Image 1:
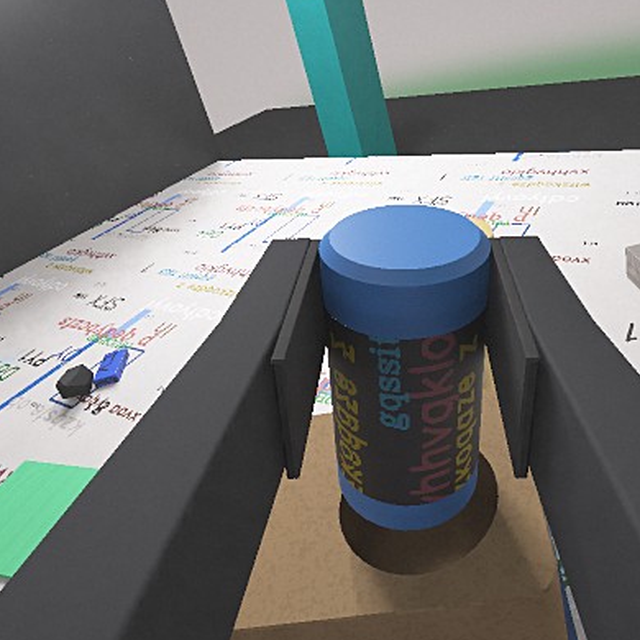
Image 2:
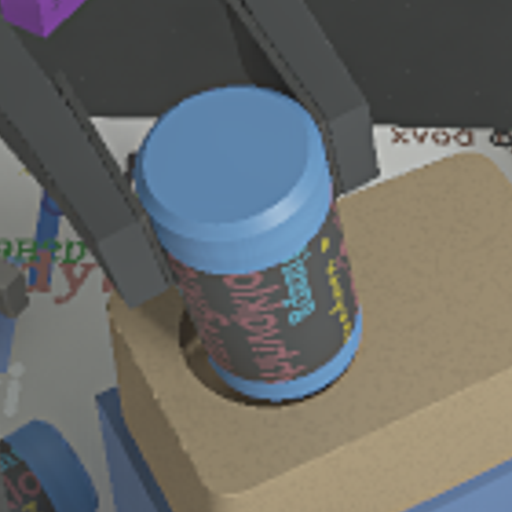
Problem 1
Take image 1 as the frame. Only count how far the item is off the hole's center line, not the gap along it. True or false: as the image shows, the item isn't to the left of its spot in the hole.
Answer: False

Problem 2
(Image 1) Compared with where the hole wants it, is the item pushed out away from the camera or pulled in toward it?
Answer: Pushed out

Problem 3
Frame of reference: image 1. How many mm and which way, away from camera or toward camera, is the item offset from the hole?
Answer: 3.9 mm away from the camera.

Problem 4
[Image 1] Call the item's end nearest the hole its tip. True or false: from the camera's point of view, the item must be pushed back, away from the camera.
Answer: False

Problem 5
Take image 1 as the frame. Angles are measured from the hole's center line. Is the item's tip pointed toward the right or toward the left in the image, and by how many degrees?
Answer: Toward the left, 11°

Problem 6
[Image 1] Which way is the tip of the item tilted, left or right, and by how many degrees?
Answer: Left, 11 degrees
